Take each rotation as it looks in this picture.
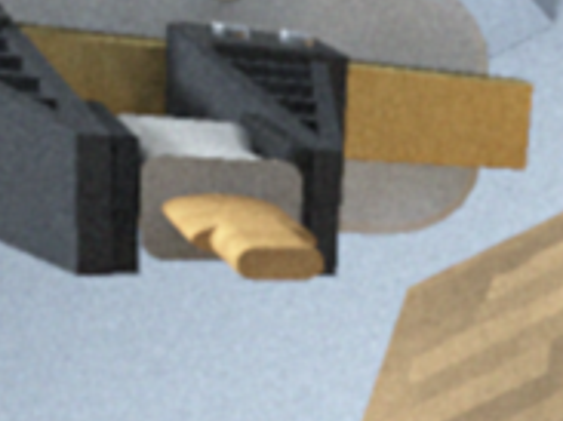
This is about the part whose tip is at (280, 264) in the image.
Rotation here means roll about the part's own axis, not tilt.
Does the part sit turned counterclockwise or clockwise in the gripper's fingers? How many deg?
0°
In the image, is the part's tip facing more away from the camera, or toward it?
Toward
